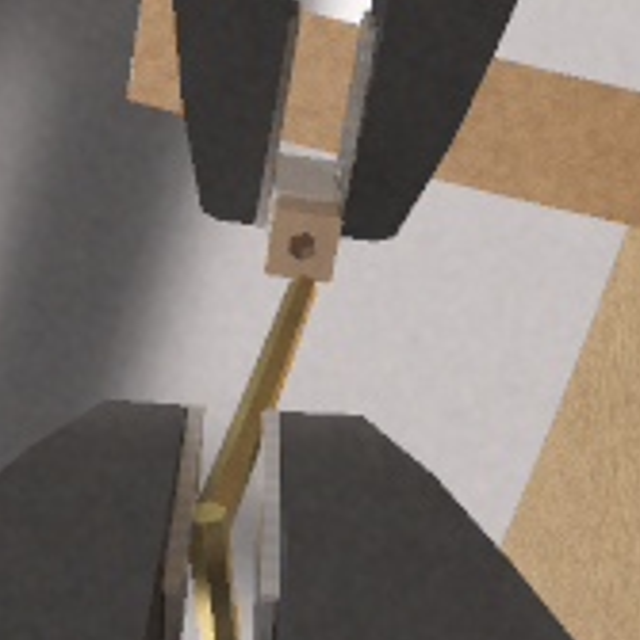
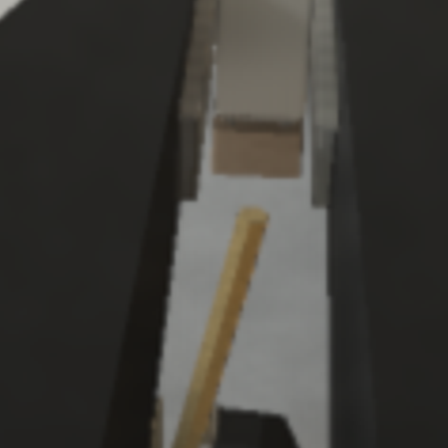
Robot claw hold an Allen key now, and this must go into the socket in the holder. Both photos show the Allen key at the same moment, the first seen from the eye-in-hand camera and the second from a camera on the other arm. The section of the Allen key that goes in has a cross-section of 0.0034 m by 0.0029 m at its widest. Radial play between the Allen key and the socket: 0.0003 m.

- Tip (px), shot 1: (303, 287)
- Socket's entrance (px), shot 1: (303, 246)
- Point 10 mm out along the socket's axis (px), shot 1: (304, 280)
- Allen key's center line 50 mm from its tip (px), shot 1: (211, 521)
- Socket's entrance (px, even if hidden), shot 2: (257, 151)
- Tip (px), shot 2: (254, 214)
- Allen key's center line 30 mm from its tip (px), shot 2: (197, 409)
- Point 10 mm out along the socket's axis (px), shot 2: (252, 231)
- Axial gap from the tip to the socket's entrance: 8.8 mm
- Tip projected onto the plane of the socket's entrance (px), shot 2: (258, 143)
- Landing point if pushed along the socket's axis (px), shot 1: (301, 257)
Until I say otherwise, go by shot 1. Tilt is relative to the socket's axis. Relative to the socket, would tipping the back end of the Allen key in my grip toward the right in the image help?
Yes
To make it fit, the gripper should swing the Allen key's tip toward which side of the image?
Left
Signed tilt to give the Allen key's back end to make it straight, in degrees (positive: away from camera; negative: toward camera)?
+2°
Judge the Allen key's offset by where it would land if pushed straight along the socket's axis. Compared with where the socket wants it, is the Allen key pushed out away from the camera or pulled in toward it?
Pushed out
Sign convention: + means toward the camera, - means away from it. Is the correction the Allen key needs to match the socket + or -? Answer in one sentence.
The correction is +.
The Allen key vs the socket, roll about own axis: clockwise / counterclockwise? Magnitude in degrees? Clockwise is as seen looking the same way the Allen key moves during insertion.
Hard to tell from this view: somewhere between 0° and 35° counterclockwise. I'd look again from closer, or from another side.
